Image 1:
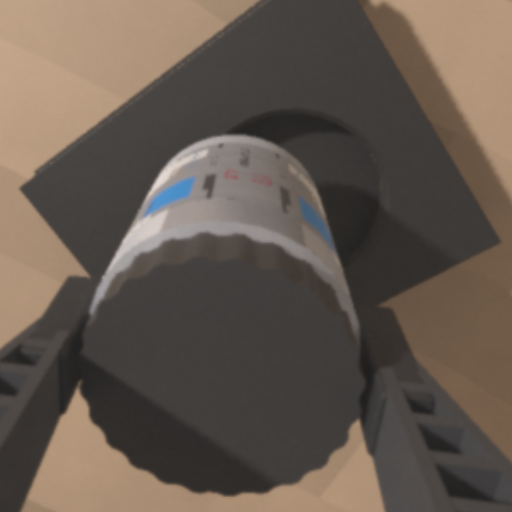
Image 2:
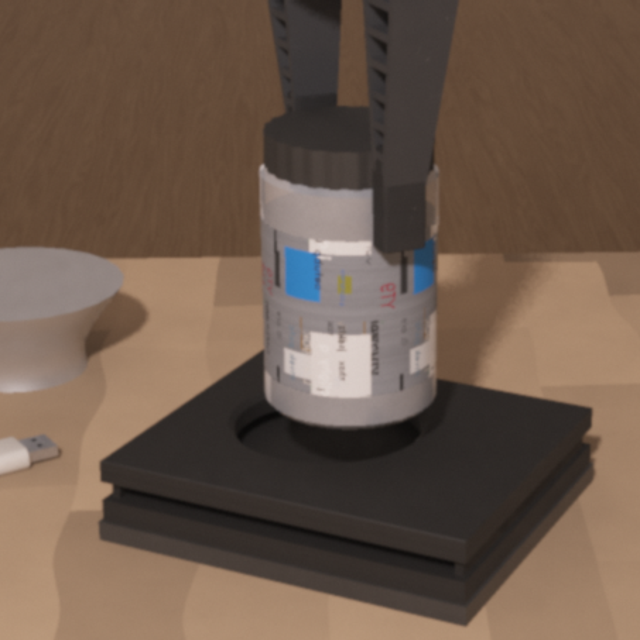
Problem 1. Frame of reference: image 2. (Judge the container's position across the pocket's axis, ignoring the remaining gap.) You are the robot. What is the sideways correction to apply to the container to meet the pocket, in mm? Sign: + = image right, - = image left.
-7.7 mm
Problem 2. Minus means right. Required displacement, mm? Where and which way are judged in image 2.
7.7 mm
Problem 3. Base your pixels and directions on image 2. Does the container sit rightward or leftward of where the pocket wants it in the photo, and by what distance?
Rightward, 7.7 mm
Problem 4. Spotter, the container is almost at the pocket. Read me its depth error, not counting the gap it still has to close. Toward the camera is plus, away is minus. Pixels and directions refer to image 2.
+17.6 mm
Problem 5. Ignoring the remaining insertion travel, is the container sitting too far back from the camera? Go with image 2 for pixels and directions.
No.
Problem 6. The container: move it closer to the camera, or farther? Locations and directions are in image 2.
Farther
